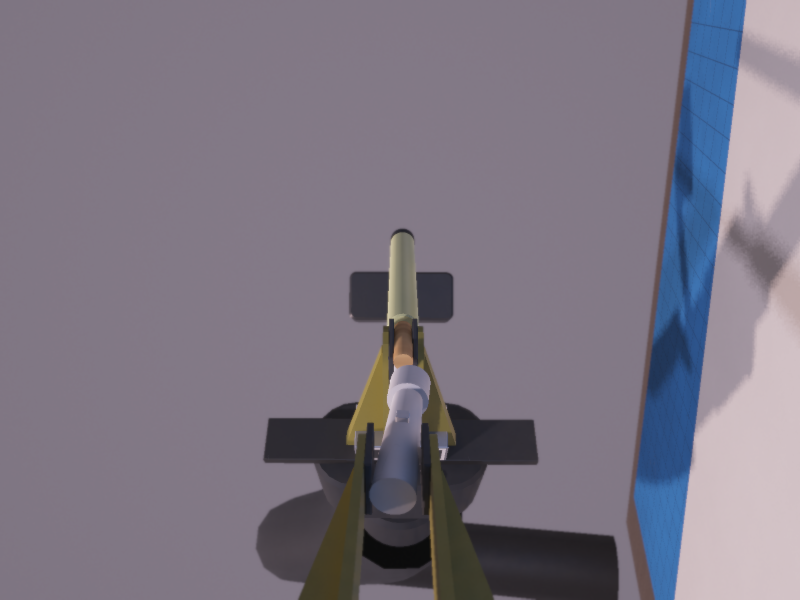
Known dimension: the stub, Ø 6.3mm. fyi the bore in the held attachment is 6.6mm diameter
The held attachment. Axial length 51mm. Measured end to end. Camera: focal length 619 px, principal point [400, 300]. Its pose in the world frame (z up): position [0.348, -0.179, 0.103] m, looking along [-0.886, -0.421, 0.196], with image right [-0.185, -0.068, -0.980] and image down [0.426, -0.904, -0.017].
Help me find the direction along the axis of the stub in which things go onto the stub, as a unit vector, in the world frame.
[-0.98, 0.00, 0.18]

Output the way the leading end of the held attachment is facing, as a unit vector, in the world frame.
[-1.00, -0.01, 0.09]

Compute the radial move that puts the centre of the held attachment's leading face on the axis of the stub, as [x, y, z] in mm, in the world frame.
[0.4, 1.3, 2.2]

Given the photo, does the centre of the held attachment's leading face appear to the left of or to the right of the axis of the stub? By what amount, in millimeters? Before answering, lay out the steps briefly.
Leading end at [410, 381], stub at [403, 362]
Gap along the axis ≈ 9.7 mm
Pushed straight on, it lands at [410, 365]
Its miss has a component of 6.9 px to the right
Scale that way ≈ 3.06 px/mm
Offset = 6.9 / 3.06 = 2.3 mm
Answer: right, 2.3 mm

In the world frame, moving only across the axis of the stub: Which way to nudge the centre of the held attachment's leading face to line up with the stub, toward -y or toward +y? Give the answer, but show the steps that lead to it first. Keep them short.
Move to the right ≈ -2.3 mm, along [-0.18, -0.05, -0.98]
Move further from the camera ≈ -1.2 mm, along [0.01, -1.00, 0.05]
y: -2.3 × -0.05 + -1.2 × -1.0 = 1.3 mm
Answer: +y
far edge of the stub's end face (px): [403, 370]
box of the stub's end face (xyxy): [393, 354, 412, 370]
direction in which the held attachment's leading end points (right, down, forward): [0.10, -0.42, 0.90]
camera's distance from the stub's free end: 20.3 cm
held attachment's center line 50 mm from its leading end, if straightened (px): [413, 494]
